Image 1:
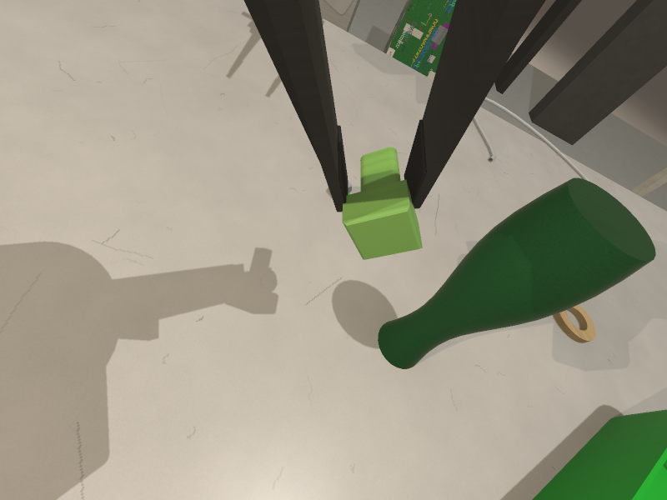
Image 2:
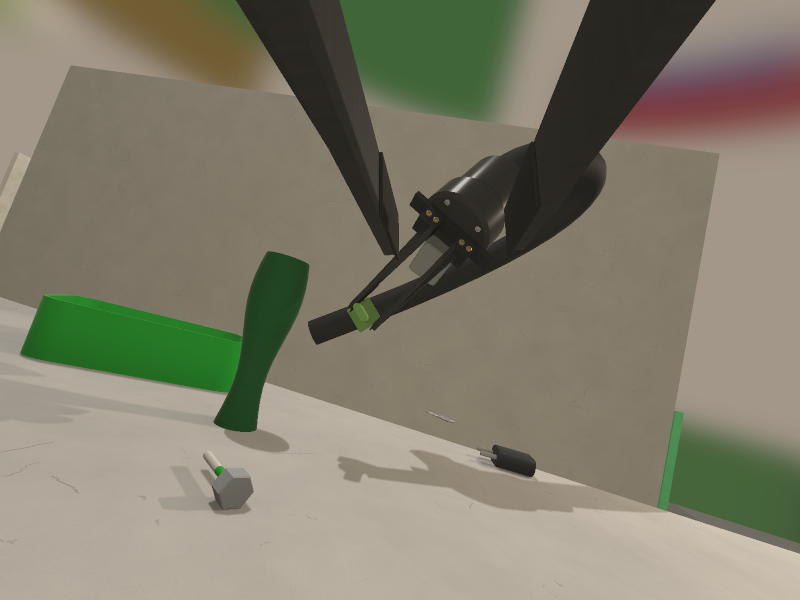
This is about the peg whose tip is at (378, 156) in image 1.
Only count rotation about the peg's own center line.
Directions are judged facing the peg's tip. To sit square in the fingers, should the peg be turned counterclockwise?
Yes

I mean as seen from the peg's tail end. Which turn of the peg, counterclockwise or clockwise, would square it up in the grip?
Clockwise

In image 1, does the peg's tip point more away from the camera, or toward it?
Away

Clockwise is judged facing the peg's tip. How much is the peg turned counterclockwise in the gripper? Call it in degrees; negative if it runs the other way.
-16.6

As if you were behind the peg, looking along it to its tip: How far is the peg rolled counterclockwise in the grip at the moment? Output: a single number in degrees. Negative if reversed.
16.6
